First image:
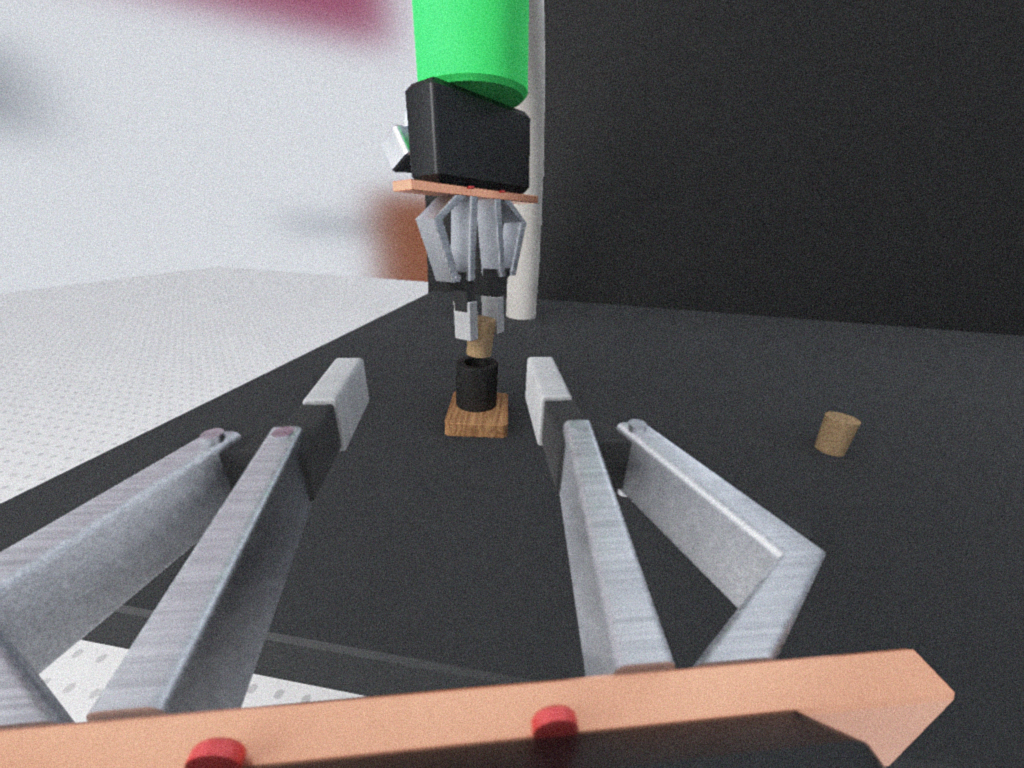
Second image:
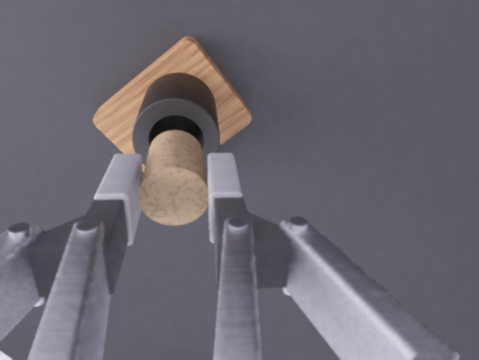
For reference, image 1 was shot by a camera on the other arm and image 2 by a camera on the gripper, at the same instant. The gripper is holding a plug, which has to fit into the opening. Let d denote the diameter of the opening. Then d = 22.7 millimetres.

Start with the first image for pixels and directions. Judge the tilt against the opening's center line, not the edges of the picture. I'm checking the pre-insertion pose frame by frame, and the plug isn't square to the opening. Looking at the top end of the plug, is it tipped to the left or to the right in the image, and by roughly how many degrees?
To the right, about 3°

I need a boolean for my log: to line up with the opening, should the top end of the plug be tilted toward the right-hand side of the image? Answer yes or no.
no

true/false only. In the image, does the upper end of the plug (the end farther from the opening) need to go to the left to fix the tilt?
true

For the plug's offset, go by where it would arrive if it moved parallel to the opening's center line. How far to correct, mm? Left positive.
1.4 mm

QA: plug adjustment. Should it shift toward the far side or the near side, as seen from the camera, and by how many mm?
Far side, 1.2 mm

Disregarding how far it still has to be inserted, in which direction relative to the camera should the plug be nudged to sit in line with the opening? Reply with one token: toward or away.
away
